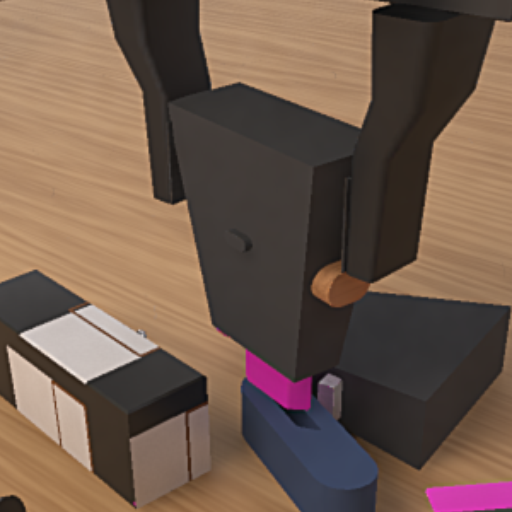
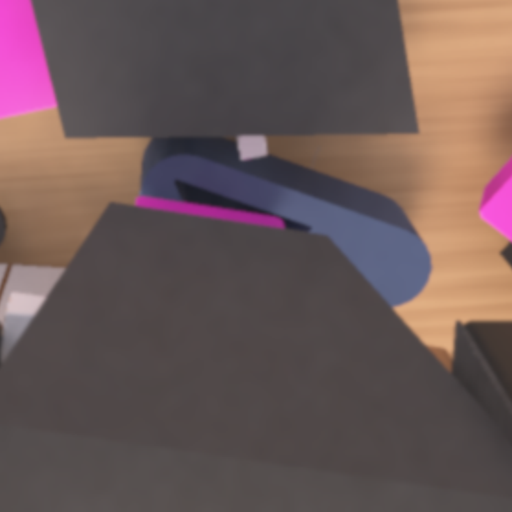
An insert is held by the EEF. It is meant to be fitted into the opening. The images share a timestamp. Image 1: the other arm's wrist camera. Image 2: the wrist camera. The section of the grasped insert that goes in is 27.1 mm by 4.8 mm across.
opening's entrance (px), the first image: [288, 405]
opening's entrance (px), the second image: [239, 215]
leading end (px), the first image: [272, 390]
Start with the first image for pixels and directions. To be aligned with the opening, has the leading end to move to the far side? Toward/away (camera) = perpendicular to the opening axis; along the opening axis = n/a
no
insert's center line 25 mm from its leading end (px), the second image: [215, 289]
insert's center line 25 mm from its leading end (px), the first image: [272, 310]
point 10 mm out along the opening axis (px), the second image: [244, 240]
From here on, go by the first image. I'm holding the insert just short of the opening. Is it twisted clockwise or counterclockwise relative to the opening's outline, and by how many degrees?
Counterclockwise, 11 degrees.
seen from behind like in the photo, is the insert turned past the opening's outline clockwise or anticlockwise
anticlockwise
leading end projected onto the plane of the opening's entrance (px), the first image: [272, 396]
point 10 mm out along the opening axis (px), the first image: [289, 374]
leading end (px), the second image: [206, 218]
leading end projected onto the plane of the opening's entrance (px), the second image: [206, 213]
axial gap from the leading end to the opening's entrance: 1.8 mm
